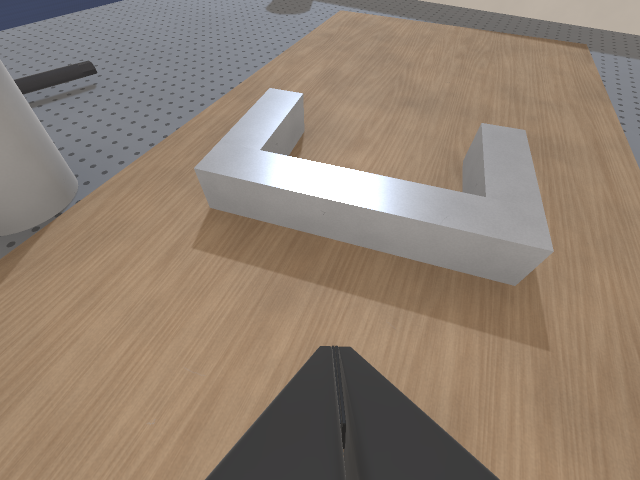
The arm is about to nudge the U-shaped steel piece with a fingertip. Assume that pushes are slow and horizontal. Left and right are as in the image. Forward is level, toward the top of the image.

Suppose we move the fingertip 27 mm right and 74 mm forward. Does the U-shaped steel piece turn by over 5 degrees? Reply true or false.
true

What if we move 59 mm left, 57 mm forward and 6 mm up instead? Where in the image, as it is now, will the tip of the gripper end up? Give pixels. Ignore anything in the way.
[201, 221]

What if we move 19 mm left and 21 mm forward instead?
[284, 300]
